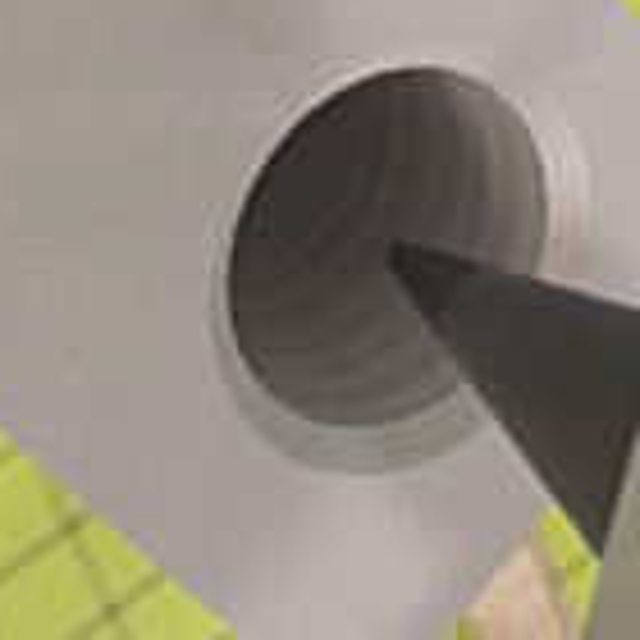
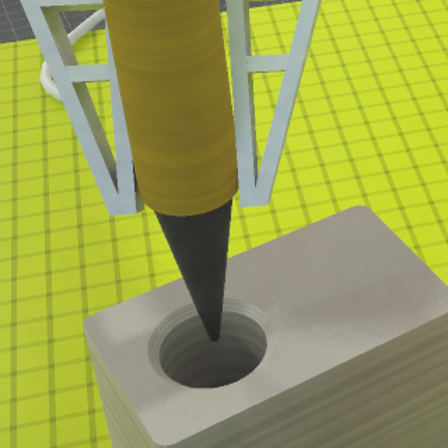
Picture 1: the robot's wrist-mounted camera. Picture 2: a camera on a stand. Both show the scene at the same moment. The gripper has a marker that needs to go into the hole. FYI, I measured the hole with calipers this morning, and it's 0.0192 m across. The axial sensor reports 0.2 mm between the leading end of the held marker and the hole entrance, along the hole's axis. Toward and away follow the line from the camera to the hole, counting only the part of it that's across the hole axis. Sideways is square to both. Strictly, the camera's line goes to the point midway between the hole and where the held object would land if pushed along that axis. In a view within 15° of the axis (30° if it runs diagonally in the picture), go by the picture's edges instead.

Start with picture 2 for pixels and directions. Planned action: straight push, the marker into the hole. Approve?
Yes. It's lined up and straight, so guide it straight in.

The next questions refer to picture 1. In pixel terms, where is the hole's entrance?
(410, 257)

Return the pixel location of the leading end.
(399, 256)

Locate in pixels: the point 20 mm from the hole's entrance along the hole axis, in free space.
(628, 411)

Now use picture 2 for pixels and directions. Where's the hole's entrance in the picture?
(212, 341)

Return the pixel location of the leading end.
(214, 338)

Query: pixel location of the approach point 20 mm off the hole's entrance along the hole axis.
(198, 256)

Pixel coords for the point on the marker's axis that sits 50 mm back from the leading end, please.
(178, 106)

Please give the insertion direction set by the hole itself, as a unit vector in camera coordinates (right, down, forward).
[0.01, 0.82, 0.57]

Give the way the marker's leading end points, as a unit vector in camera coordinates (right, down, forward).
[0.01, 0.82, 0.57]

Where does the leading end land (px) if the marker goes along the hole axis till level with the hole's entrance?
(214, 338)

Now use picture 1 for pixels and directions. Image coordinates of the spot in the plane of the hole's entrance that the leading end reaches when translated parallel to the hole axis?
(397, 255)
